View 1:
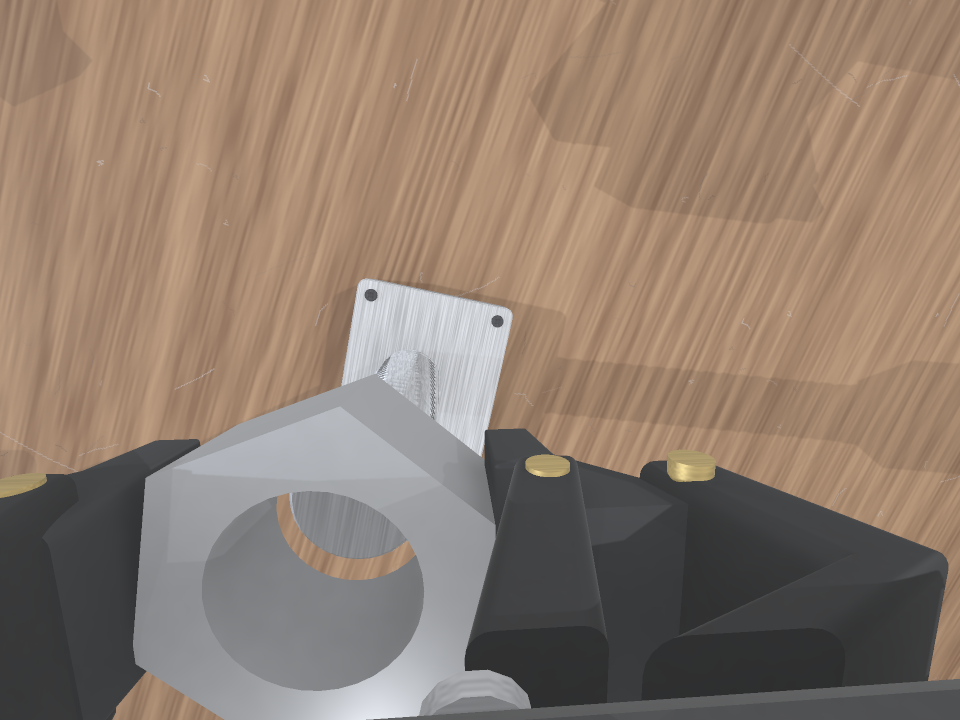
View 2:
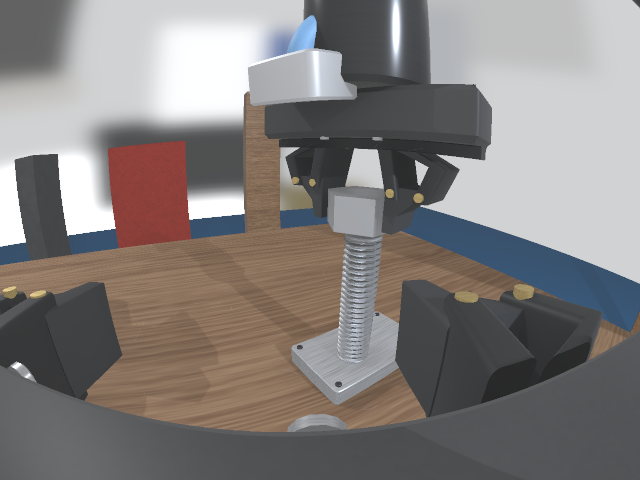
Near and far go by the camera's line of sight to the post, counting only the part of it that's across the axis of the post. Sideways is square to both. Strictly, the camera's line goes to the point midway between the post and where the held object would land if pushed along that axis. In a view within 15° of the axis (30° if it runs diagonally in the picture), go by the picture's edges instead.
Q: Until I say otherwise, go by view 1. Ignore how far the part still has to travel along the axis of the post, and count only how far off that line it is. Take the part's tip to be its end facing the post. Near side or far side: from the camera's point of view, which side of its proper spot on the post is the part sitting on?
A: Near side
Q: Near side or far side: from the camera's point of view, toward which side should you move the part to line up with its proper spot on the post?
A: Far side
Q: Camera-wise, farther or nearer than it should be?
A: Nearer
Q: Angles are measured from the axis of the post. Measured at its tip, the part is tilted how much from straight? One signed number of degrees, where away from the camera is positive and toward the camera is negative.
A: +2°
